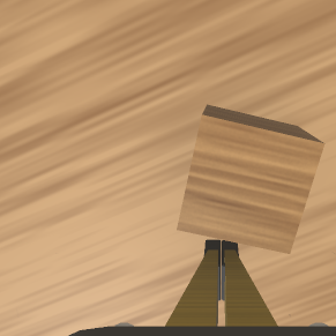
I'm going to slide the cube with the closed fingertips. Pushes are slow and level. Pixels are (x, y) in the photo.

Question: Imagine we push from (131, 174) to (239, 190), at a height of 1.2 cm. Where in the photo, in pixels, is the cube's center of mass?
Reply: (244, 171)

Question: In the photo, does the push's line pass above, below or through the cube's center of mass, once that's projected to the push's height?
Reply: Below it

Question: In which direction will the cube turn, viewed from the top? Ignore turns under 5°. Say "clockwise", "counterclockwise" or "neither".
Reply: counterclockwise
